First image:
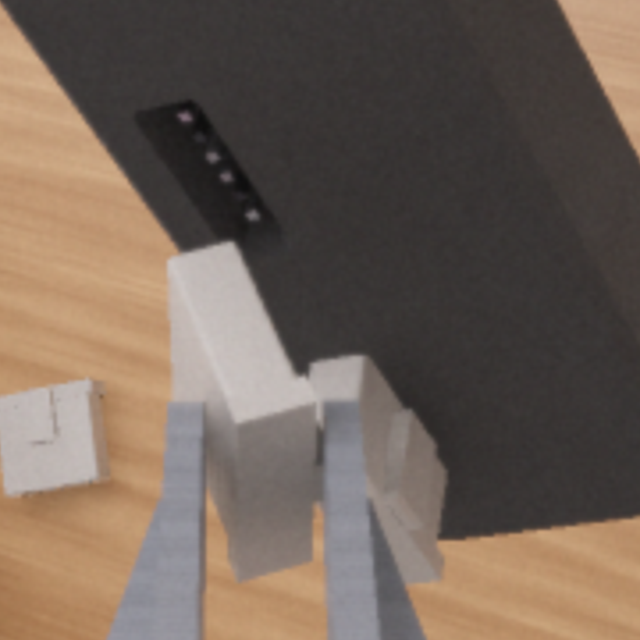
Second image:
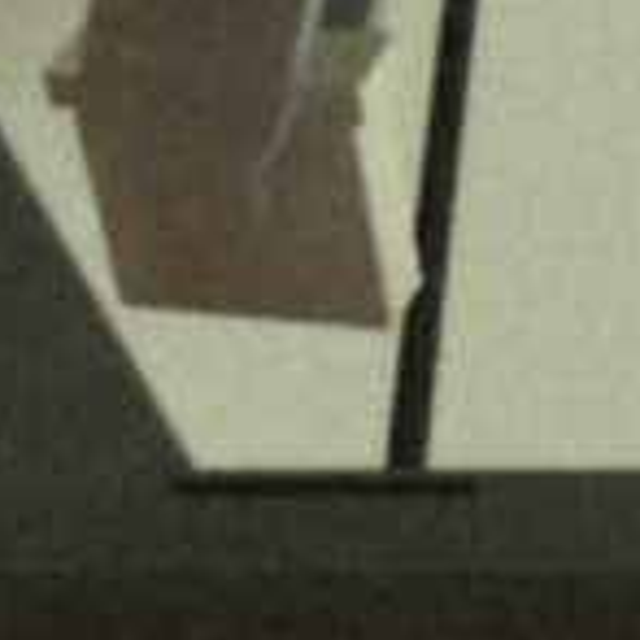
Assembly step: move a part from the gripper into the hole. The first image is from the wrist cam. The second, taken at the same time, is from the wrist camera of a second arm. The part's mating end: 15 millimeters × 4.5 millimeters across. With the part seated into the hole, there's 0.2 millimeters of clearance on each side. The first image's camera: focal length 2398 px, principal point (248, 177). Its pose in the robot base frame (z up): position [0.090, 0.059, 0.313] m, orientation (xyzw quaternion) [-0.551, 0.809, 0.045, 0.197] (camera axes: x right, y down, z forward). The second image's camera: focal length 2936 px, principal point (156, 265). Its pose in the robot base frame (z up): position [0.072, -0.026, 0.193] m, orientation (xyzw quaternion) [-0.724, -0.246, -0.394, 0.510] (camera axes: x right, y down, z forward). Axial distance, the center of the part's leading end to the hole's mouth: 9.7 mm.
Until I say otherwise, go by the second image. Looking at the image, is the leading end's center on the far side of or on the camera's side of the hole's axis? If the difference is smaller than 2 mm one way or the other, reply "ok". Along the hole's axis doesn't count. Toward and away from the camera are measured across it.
ok

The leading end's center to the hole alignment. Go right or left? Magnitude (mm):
right, 2.7 mm

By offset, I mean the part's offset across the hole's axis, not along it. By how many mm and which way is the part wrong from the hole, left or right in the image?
2.7 mm left

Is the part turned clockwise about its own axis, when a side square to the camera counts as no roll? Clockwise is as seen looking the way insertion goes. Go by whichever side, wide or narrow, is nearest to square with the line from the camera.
yes

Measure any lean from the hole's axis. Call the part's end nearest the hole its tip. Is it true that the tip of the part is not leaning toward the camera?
Yes

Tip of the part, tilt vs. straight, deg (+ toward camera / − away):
-27°

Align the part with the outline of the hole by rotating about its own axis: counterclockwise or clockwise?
counterclockwise

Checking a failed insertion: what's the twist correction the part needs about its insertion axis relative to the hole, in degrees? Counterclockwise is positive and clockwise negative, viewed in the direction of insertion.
27°

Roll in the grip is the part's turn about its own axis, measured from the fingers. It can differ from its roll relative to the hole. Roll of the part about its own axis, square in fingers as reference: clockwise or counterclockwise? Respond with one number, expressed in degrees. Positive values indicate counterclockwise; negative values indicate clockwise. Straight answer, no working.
-1
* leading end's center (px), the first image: (202, 323)
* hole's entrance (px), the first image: (215, 183)
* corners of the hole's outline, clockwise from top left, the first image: (129, 113), (194, 98), (298, 251), (234, 263)
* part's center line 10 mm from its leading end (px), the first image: (252, 442)
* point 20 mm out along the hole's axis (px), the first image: (155, 426)
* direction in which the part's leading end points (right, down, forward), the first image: [-0.32, -0.69, 0.65]
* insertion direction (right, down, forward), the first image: [0.17, -0.73, 0.66]
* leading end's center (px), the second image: (269, 296)
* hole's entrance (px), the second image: (322, 487)
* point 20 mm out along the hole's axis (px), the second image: (325, 91)
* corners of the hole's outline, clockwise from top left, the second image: (170, 478), (470, 478), (480, 497), (170, 497)
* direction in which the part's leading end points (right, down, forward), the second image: [0.20, 0.82, 0.54]
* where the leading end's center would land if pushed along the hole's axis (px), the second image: (268, 486)
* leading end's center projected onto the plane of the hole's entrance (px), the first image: (229, 211)

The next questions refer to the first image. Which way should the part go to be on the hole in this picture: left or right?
left

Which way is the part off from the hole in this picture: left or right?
right

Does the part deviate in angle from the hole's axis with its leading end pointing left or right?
left

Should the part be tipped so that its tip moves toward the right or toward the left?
Its tip should move toward the right.
